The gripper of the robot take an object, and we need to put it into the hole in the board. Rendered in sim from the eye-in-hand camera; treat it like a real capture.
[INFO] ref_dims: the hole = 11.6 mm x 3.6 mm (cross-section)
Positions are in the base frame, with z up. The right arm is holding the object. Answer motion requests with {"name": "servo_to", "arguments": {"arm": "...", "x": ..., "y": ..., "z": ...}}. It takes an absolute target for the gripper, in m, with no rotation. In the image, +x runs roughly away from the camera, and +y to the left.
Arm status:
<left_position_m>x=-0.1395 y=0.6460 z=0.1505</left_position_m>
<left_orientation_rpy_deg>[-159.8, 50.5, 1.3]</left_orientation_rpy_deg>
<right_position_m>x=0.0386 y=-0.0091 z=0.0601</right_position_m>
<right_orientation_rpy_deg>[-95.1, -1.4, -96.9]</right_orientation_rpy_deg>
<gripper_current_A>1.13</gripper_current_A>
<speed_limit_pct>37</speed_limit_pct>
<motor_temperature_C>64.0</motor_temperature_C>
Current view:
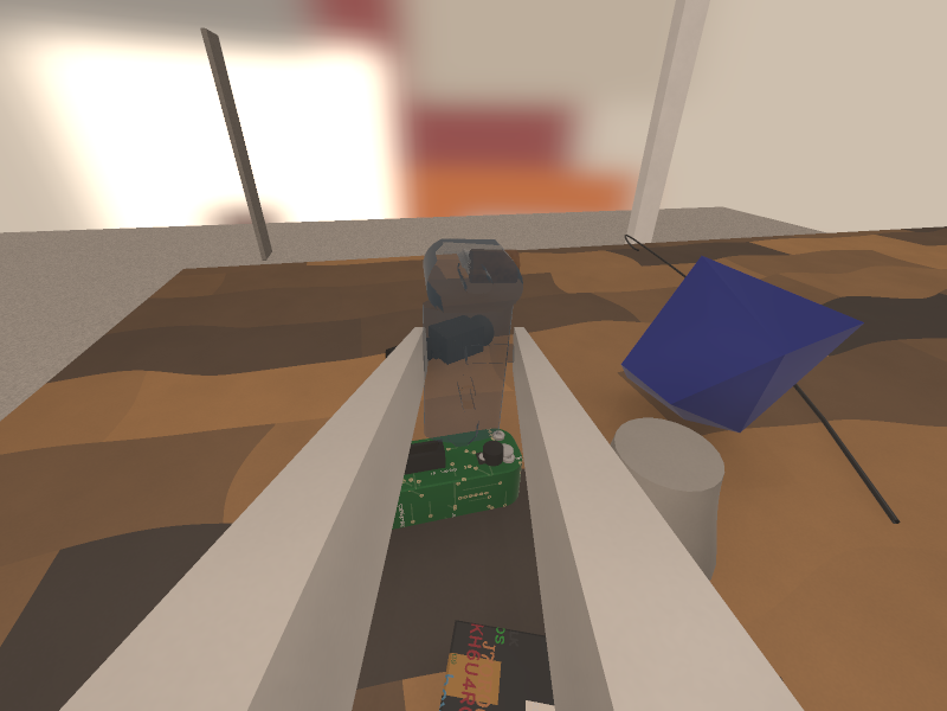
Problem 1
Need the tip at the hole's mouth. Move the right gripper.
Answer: {"name": "servo_to", "arguments": {"arm": "right", "x": 0.0383, "y": 0.0038, "z": 0.0598}}

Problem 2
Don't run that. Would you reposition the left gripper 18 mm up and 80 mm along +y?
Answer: {"name": "servo_to", "arguments": {"arm": "left", "x": -0.1395, "y": 0.7260, "z": 0.1685}}
